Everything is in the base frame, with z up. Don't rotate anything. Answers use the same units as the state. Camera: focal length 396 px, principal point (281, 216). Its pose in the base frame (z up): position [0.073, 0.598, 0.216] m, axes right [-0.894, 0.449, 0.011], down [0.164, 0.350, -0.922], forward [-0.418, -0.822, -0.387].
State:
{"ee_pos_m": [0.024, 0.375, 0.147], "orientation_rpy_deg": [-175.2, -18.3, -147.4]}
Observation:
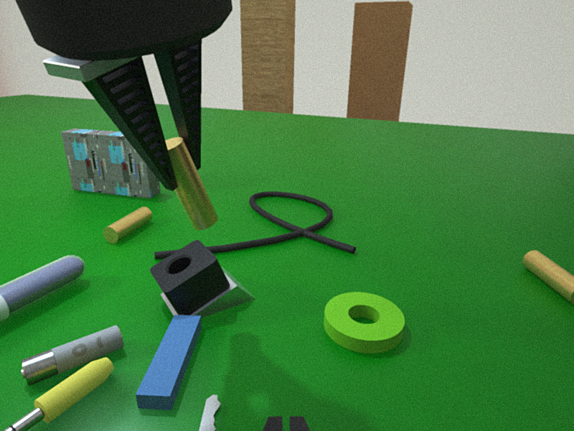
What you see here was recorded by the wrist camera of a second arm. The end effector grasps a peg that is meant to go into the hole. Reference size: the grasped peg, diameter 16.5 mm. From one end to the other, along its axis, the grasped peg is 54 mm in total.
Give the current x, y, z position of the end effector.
[0.024, 0.375, 0.147]
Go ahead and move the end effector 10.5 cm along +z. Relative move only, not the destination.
[0.000, 0.000, 0.105]
